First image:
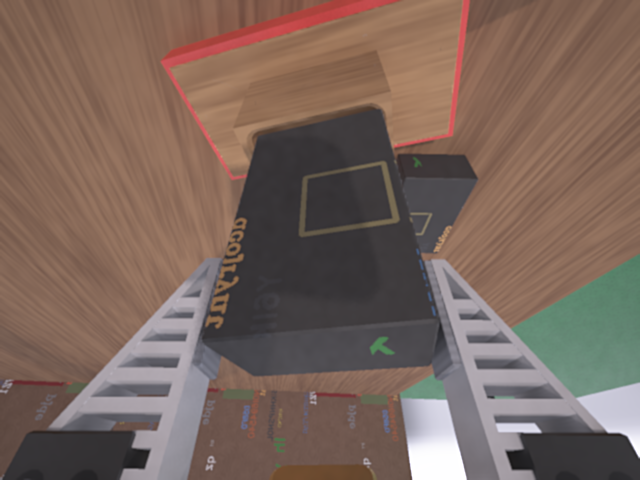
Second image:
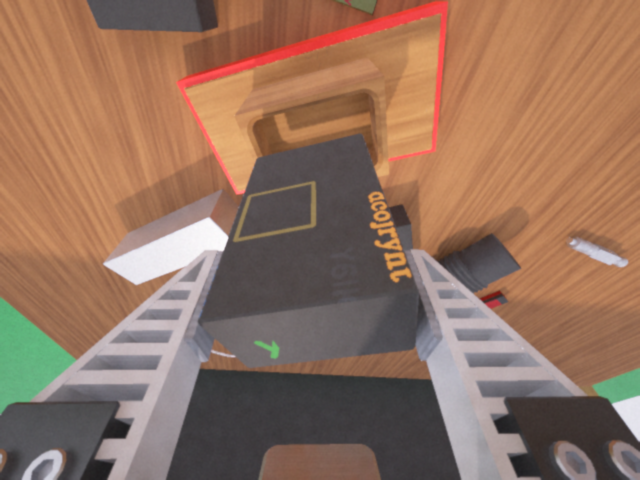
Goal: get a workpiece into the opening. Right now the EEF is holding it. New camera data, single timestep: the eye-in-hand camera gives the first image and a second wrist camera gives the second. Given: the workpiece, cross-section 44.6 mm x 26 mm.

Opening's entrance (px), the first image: (320, 158)
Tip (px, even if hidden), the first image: (324, 153)
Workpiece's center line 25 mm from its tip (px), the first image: (325, 198)
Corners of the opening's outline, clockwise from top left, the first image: (247, 136), (380, 105), (385, 177), (276, 197)
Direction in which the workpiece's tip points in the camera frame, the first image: [0.01, -0.77, 0.64]
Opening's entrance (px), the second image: (318, 147)
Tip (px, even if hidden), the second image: (314, 173)
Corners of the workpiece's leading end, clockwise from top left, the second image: (256, 158), (361, 133), (367, 187), (277, 206)
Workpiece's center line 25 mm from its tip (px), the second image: (315, 208)
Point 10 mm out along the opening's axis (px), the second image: (318, 158)
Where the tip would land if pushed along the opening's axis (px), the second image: (314, 164)
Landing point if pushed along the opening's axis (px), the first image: (324, 141)

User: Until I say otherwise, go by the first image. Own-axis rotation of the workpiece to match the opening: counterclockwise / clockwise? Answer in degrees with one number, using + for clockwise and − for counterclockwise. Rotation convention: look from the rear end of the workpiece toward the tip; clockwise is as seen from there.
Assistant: 0

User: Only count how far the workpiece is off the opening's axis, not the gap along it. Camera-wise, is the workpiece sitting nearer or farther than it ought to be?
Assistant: nearer

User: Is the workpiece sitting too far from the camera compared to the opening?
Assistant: No

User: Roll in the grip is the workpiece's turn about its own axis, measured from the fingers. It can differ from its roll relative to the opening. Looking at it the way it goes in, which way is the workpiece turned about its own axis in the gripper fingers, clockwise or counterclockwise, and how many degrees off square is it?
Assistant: 14° counterclockwise

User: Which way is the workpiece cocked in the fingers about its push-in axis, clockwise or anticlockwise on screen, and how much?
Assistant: anticlockwise, 14°
